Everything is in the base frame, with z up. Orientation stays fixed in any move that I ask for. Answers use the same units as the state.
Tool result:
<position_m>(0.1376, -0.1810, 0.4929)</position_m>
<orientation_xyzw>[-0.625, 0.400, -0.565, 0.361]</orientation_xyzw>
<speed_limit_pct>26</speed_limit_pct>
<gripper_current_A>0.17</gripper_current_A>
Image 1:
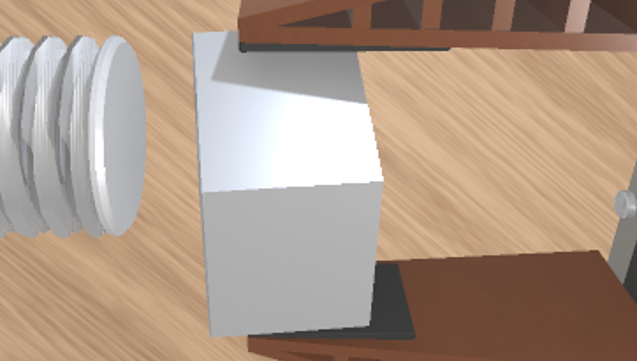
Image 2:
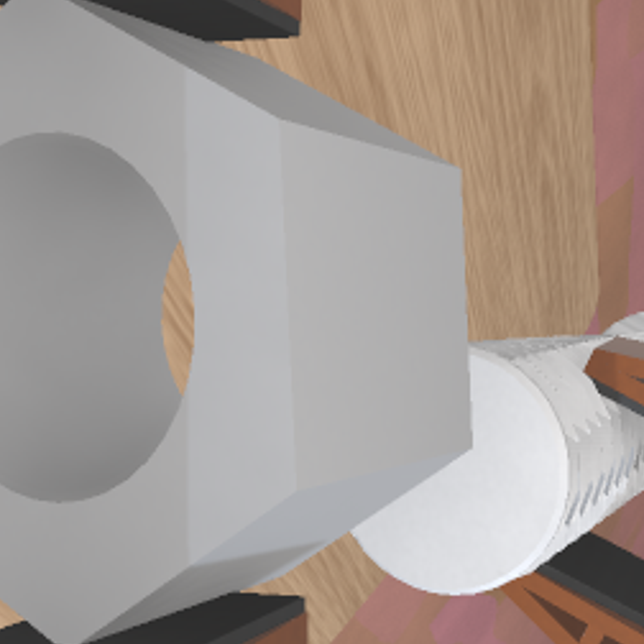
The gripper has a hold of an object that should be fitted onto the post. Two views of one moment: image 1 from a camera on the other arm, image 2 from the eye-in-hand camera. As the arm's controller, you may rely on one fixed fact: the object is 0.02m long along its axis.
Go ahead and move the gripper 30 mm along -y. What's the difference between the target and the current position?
(0.0000, -0.0300, 0.0000)
